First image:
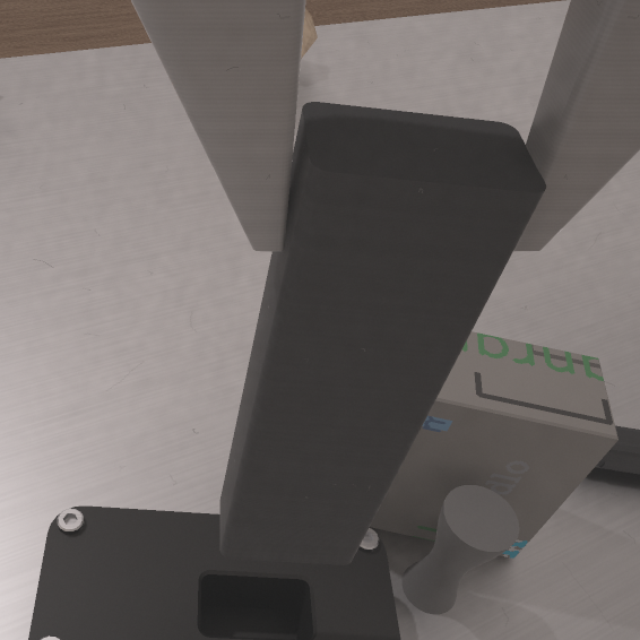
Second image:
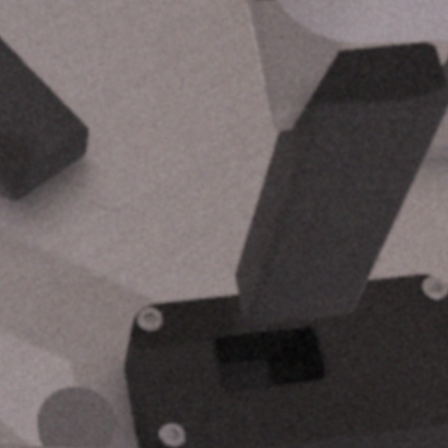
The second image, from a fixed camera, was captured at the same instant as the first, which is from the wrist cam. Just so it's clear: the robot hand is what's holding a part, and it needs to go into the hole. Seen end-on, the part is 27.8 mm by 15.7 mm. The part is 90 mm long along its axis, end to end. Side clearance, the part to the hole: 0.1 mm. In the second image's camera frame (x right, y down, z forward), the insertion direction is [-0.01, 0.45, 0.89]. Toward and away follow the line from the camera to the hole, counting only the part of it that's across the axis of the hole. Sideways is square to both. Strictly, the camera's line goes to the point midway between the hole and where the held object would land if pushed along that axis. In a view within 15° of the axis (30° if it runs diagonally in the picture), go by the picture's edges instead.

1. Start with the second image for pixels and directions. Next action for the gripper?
It's lined up and straight, so slide it straight in.
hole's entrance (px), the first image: [257, 605]
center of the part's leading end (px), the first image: [285, 527]
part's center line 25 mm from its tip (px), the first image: [309, 459]
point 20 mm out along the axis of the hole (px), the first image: [270, 567]
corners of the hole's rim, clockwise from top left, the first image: [201, 572], [309, 578], [314, 639], [200, 633]
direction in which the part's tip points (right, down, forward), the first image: [-0.11, 0.66, 0.74]
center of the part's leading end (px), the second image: [294, 291]
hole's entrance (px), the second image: [270, 356]
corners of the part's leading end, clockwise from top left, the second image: [233, 269], [342, 257], [356, 313], [245, 325]
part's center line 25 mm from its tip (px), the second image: [313, 241]
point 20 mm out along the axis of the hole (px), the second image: [282, 323]
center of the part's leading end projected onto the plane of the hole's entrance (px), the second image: [269, 356]
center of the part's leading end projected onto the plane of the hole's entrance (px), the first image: [257, 604]
